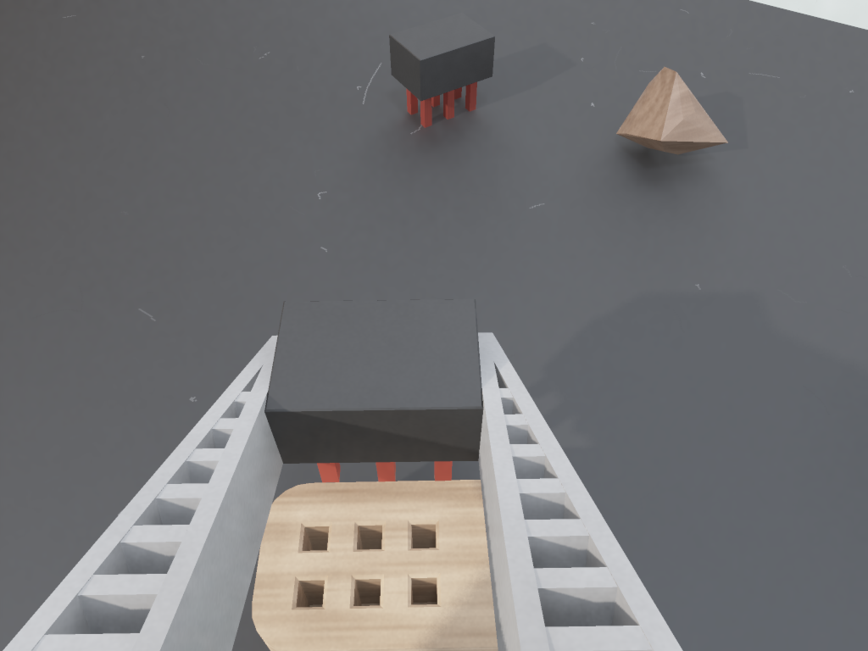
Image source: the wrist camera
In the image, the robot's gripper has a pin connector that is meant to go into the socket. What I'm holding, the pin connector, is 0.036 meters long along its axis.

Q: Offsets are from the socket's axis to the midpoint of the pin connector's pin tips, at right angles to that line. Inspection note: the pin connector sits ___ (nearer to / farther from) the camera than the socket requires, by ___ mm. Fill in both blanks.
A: Farther from, 19.4 mm
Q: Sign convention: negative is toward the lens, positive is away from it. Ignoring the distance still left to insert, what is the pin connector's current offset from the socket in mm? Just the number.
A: 19.4
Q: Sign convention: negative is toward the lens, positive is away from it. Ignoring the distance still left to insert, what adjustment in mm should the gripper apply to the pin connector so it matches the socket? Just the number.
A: -19.4
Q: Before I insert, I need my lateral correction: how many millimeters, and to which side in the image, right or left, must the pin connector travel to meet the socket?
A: 8.0 mm, left
